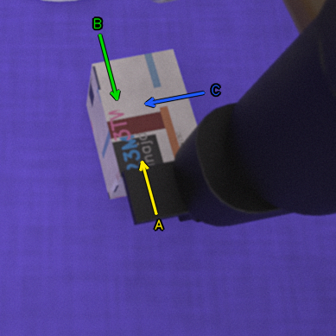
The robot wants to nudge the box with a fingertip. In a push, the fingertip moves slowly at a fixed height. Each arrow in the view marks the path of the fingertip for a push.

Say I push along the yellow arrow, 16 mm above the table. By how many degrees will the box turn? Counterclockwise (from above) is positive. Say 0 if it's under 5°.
0
